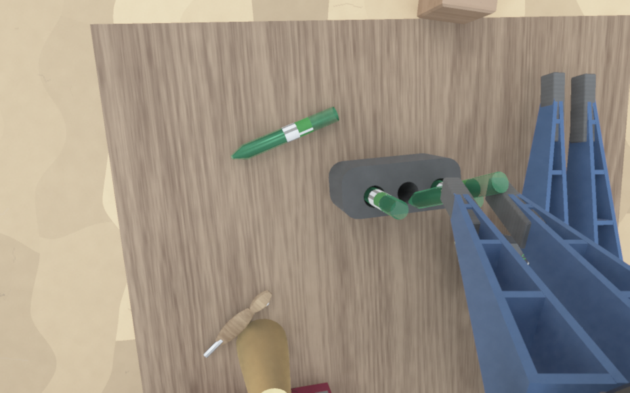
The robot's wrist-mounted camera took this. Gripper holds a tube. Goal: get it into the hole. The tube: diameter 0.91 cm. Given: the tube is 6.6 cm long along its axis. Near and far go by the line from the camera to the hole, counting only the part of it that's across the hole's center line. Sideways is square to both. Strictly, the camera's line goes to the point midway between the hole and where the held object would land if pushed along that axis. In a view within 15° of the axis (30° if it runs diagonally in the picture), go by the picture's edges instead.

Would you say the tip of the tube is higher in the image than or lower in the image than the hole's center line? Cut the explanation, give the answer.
Lower
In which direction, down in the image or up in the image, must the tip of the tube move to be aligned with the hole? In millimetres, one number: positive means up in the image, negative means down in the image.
4.2
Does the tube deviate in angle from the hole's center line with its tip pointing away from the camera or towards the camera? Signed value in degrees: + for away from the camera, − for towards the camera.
-3
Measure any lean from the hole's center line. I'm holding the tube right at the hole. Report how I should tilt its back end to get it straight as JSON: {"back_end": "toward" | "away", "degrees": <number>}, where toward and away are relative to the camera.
{"back_end": "toward", "degrees": 3}
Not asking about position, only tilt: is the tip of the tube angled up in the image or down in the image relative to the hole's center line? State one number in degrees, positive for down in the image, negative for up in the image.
21
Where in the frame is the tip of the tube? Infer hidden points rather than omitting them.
(410, 202)
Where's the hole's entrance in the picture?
(408, 192)
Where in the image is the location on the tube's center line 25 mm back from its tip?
(438, 195)
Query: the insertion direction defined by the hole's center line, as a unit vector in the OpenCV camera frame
[-0.20, -0.18, 0.96]
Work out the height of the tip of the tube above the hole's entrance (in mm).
4.0
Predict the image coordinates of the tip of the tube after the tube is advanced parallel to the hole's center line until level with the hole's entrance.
(407, 200)
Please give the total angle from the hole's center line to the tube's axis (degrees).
21
